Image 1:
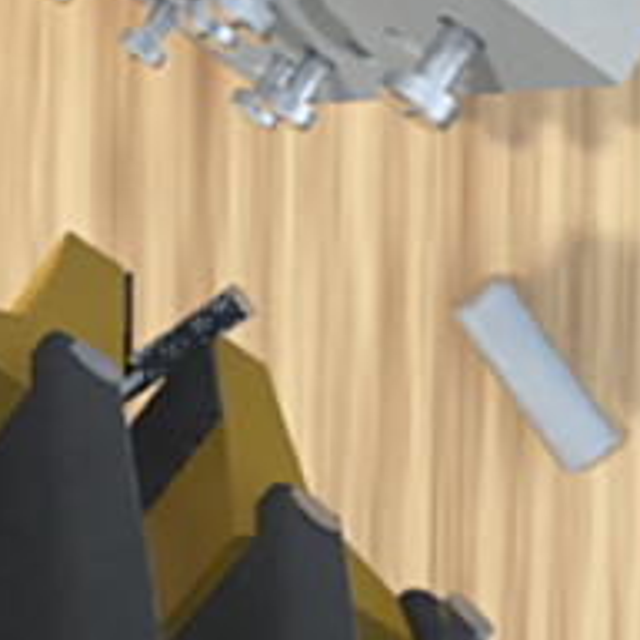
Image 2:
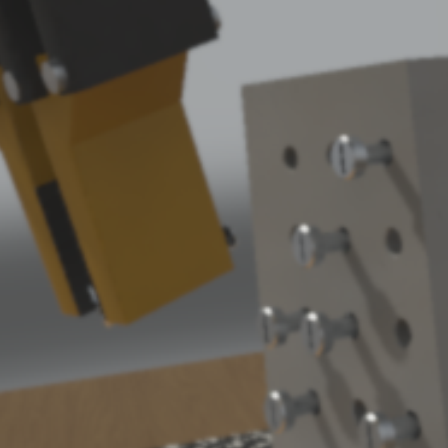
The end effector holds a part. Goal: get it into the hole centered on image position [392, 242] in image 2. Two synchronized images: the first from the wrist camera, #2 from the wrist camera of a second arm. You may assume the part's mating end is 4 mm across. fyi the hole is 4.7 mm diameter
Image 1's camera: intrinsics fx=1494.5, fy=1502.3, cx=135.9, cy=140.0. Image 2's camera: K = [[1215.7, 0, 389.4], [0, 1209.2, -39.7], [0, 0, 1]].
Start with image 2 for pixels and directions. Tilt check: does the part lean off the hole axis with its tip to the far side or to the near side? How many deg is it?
near side, 19°
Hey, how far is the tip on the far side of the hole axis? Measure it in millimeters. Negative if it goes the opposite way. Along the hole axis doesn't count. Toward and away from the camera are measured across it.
0.1
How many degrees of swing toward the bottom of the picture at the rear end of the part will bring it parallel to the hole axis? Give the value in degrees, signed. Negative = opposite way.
-18
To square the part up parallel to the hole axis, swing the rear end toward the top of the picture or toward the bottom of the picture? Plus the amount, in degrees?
up, 18°
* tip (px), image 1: (243, 299)
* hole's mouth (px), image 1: (404, 42)
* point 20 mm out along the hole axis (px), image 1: (299, 202)
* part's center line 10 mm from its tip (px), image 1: (164, 354)
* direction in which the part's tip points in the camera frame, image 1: [0.78, -0.58, -0.23]
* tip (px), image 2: (232, 234)
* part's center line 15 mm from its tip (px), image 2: (148, 278)
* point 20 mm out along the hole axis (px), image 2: (298, 259)
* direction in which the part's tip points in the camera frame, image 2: [0.84, -0.39, 0.36]
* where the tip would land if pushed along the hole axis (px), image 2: (386, 208)
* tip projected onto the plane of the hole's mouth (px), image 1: (418, 34)
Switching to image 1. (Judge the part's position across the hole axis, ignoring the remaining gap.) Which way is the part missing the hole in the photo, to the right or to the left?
It's missing it to the right.
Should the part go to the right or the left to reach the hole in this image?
The left
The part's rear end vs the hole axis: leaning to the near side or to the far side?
far side
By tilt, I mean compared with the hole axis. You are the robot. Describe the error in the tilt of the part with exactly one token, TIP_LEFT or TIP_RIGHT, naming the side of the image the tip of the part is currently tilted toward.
TIP_RIGHT
